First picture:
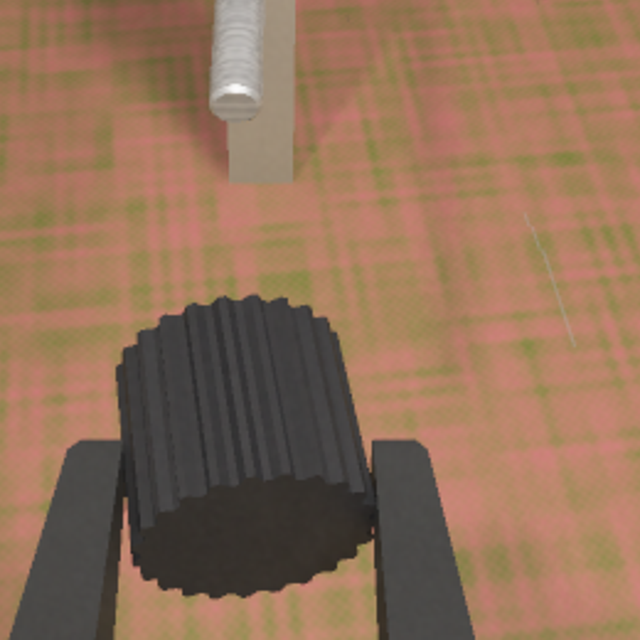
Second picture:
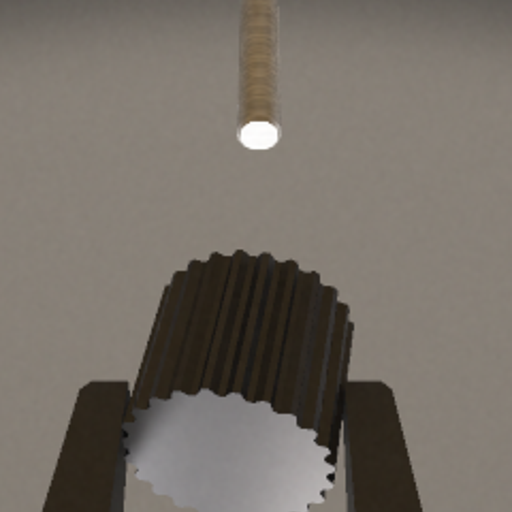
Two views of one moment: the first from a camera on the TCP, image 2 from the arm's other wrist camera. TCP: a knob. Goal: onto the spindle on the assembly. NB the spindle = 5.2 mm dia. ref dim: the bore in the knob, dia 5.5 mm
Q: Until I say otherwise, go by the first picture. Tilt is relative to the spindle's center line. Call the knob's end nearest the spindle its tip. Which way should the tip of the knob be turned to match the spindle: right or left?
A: Right
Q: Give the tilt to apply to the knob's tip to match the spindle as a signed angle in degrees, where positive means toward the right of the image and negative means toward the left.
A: +9°
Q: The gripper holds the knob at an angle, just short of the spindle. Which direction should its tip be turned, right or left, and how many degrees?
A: Right, 9 degrees
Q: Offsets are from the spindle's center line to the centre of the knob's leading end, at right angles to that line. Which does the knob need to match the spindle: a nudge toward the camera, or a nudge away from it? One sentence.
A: It needs a nudge toward the camera.
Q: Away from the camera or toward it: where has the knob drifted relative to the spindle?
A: Away from it
